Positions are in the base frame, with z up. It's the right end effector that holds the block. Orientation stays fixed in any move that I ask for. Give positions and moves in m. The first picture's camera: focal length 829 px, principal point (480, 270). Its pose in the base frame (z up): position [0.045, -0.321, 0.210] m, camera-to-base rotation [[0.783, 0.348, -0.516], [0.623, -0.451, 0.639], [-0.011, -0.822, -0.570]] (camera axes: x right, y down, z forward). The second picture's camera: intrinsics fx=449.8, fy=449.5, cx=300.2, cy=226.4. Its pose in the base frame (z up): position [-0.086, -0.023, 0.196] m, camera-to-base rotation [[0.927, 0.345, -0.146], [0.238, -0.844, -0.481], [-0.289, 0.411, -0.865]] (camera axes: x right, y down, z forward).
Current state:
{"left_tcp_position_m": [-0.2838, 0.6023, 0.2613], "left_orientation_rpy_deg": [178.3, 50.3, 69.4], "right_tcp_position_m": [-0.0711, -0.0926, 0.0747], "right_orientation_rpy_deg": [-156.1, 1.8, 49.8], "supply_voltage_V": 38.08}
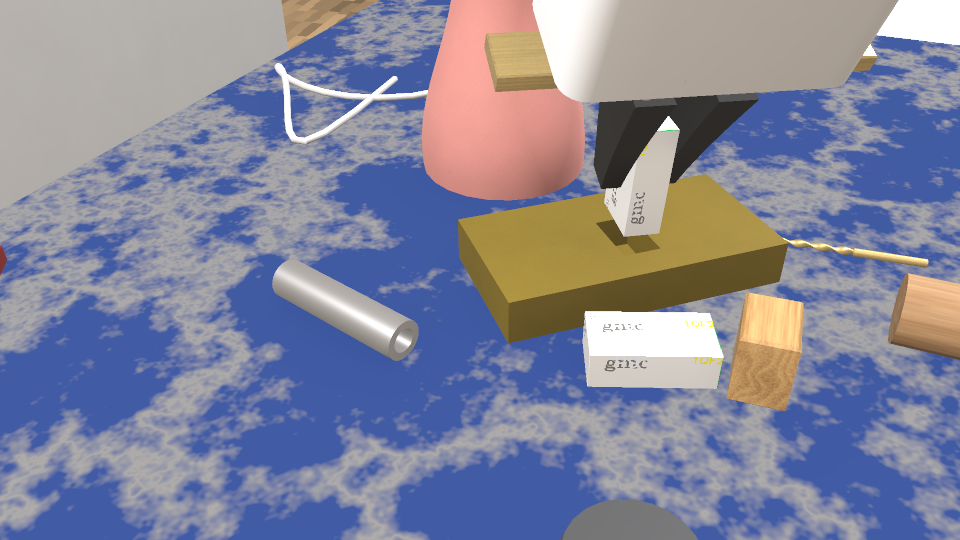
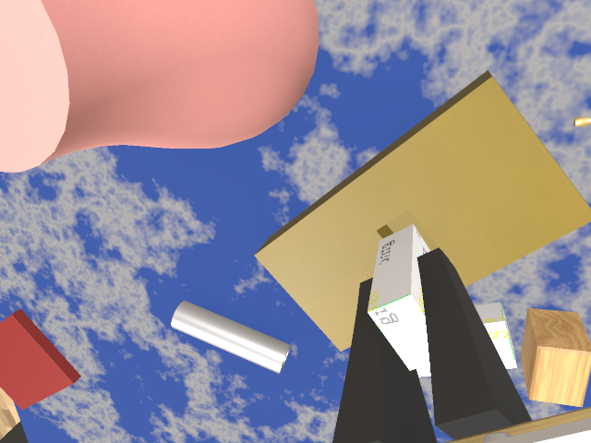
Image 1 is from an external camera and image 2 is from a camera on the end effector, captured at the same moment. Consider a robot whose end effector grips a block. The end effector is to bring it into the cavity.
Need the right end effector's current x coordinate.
-0.0711
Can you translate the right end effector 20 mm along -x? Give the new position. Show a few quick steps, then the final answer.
Now at [-0.0711, -0.0926, 0.0747]
Move by [-0.0200, 0.0000, 0.0000]
x: -0.0711 - 0.0200 = -0.0911
y: -0.0926 + 0.0000 = -0.0926
z: 0.0747 + 0.0000 = 0.0747
Final answer: [-0.0911, -0.0926, 0.0747]
